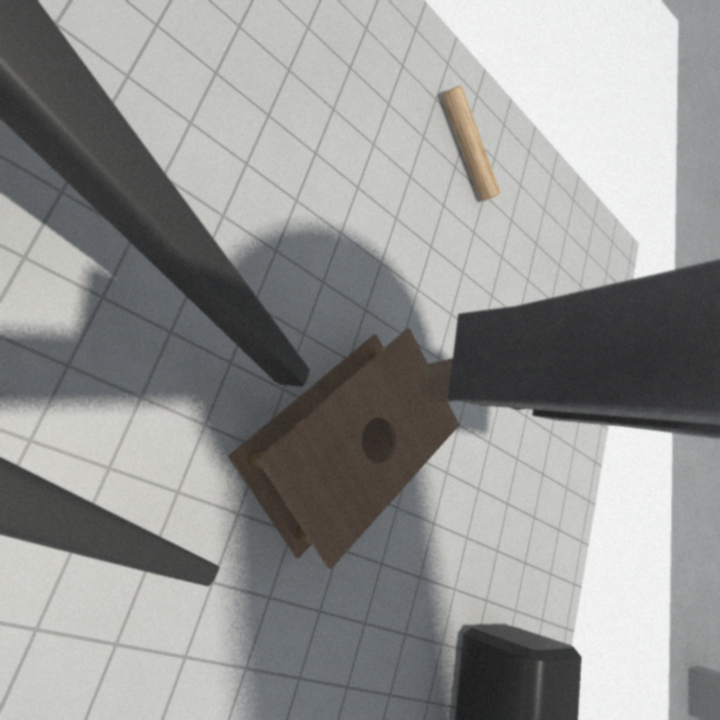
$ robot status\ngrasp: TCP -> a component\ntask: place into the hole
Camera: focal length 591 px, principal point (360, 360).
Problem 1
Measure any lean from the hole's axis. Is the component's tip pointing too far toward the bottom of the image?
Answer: Yes
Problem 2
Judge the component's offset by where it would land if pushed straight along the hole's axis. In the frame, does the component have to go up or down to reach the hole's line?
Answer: It has to go down in the frame.
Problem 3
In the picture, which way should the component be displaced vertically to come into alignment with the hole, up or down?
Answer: Down
